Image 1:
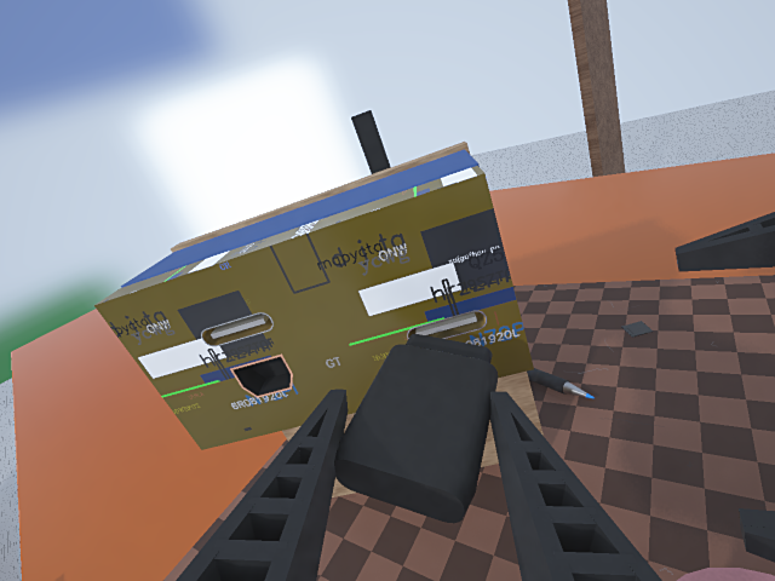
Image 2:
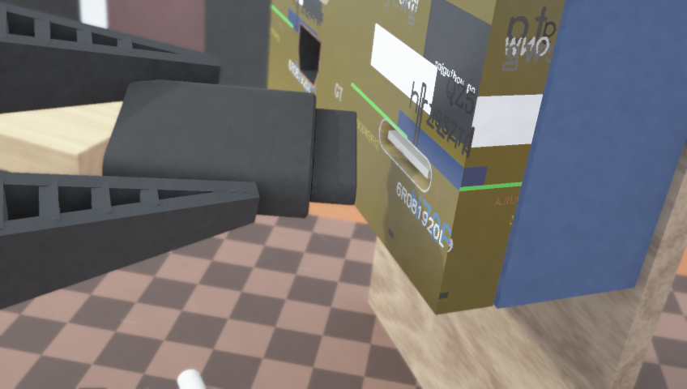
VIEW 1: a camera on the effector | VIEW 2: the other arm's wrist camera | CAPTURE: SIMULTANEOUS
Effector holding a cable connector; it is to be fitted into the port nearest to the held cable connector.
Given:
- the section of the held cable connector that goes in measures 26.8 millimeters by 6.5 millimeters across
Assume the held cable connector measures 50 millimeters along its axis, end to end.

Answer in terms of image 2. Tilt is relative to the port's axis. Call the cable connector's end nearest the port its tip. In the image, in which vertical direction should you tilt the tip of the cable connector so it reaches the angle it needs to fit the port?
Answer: Up
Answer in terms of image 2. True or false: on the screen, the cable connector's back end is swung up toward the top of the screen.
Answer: True
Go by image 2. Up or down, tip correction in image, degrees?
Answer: Up 8.2°
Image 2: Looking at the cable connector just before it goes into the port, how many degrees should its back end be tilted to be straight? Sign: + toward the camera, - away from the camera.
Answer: +17.0°
